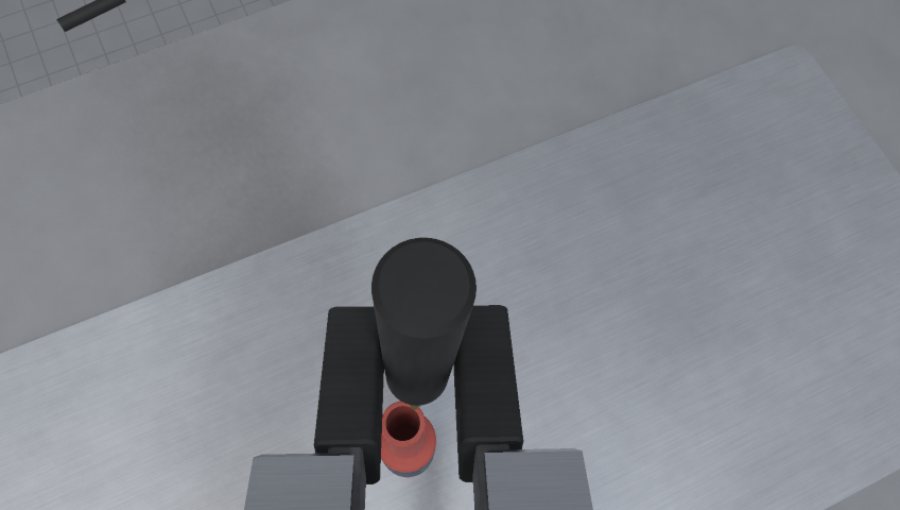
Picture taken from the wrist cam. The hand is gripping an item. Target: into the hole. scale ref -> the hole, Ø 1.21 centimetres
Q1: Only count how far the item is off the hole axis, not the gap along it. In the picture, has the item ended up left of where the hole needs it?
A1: No
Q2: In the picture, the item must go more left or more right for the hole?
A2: More left
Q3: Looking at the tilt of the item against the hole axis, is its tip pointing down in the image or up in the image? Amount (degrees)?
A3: 1° up
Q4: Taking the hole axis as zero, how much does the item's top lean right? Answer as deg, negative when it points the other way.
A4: +1
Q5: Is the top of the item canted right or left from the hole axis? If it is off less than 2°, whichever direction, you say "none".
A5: none
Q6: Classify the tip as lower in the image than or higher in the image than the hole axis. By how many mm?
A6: 0 mm
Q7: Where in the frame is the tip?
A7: x=414, y=405
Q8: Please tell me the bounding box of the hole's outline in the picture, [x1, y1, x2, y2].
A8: [385, 405, 420, 440]
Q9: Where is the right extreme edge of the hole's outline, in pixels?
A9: x=420, y=423
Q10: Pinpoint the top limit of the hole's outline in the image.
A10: x=403, y=405
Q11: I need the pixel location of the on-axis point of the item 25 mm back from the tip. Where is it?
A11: x=415, y=392
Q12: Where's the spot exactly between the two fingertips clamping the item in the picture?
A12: x=418, y=329
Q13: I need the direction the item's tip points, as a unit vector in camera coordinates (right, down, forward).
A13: [-0.06, 0.33, 0.94]
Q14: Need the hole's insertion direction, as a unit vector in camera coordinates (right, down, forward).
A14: [-0.04, 0.35, 0.94]
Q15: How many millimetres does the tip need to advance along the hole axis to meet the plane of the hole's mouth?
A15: Unclear when looking along the axis: about 25 to 51 mm. A side view would settle it.
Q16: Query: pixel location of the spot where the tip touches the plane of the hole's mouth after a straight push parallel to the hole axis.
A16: x=415, y=424
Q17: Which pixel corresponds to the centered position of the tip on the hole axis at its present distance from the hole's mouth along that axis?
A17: x=399, y=404
